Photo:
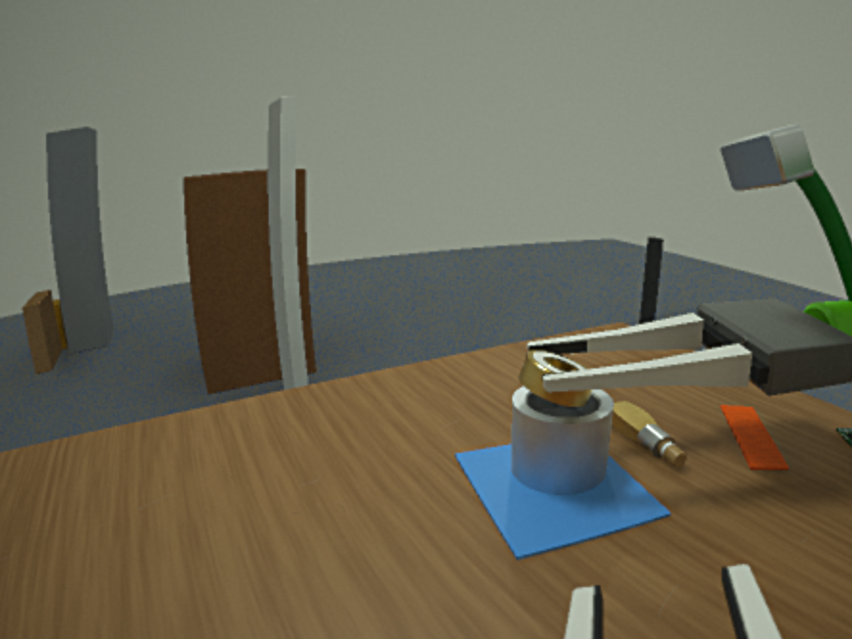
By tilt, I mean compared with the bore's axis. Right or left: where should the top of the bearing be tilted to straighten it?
left
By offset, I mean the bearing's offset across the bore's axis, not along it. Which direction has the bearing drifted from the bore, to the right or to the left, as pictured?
It has drifted to the left.
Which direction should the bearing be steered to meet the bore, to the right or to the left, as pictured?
It should be steered to the right.
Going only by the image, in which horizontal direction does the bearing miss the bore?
Leftward
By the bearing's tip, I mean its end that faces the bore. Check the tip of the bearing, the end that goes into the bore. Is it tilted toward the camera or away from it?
Toward the camera
